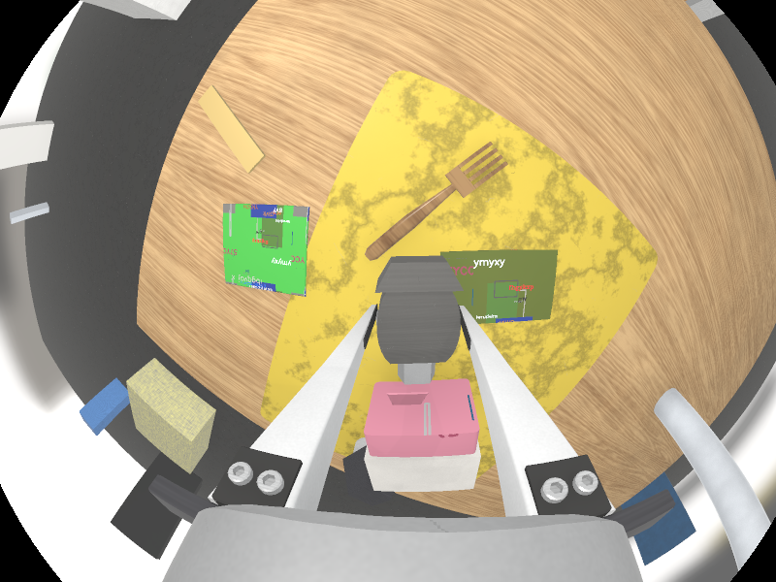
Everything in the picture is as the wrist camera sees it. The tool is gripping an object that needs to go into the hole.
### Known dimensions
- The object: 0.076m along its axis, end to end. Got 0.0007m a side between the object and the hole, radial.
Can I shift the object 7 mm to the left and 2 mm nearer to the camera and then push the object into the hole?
Not yet. Swing the object's rear end 4 degrees to the left, pivoting on its tip. Roll it 5 degrees clockwise, as seen from its rear end. Then make that move, and slide it straight in.
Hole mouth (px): [407, 398]
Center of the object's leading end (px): [416, 379]
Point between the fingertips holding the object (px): [417, 308]
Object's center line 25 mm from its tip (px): [417, 346]
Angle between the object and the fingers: 90 degrees
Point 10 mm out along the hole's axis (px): [406, 387]
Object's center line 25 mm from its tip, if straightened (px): [414, 346]
